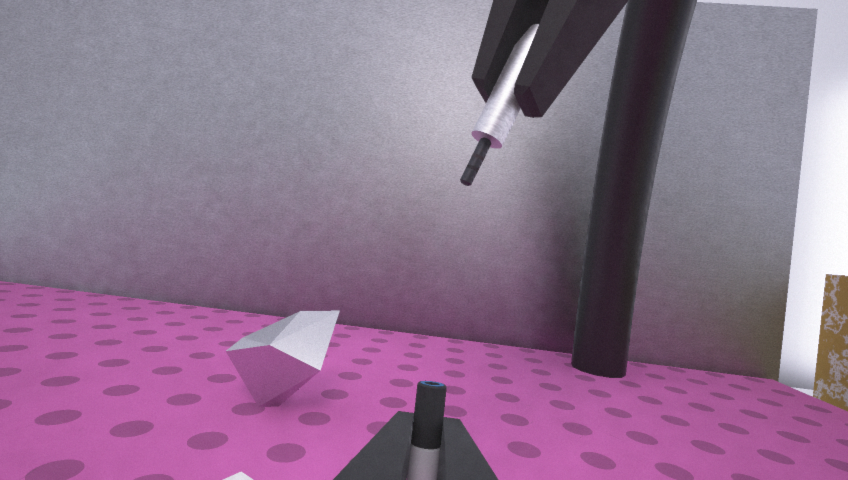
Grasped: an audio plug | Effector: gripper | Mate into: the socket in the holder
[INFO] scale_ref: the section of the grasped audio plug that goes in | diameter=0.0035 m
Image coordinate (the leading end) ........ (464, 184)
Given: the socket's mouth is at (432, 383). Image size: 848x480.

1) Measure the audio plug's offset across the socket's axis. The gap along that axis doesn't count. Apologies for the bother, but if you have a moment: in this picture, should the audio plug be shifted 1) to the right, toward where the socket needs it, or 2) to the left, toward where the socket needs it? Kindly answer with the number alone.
2
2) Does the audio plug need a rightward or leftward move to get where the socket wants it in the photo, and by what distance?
Leftward, 3.1 mm
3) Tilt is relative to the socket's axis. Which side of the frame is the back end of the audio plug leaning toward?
Right
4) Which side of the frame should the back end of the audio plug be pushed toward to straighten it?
Left
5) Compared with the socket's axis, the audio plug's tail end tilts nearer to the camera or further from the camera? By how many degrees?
Nearer, 3°
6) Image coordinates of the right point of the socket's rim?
(439, 384)
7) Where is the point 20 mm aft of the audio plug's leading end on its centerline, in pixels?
(495, 121)
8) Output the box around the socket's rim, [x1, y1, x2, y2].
[424, 381, 439, 385]
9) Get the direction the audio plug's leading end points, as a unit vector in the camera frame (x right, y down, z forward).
[-0.44, 0.89, -0.07]
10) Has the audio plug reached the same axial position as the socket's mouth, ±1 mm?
No
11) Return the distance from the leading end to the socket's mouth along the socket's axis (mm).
54.3 mm
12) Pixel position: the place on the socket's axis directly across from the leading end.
(453, 184)
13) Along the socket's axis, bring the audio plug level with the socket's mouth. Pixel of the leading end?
(443, 386)
